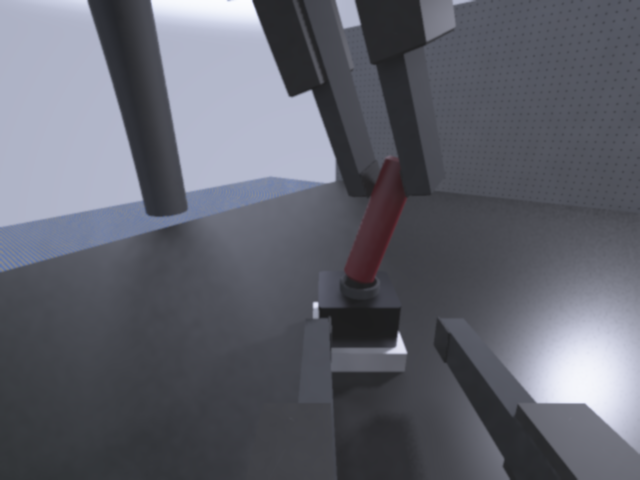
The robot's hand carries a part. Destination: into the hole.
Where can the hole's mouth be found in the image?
(359, 280)
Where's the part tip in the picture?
(357, 277)
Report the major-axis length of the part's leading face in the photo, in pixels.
25 px
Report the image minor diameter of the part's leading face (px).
9 px
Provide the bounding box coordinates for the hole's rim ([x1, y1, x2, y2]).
[342, 272, 377, 289]
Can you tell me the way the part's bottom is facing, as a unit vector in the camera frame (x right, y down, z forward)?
[-0.30, 0.91, 0.29]
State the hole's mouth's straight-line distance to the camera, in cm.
18.3 cm
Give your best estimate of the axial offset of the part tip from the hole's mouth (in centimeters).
0.4 cm
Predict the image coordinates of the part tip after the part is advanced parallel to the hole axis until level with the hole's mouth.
(357, 283)
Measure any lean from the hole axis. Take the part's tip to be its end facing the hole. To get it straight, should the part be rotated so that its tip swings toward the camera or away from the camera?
Away from the camera
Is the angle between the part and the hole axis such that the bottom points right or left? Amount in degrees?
Left, 17.1 degrees
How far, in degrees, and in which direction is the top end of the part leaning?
17.1° to the right
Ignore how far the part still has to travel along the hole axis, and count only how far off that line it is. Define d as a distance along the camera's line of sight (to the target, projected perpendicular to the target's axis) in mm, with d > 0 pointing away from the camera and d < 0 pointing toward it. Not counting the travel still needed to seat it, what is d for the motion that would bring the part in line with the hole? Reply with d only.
4
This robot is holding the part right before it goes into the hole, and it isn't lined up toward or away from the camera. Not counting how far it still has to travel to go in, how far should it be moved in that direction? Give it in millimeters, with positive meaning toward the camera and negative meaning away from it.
-4 mm
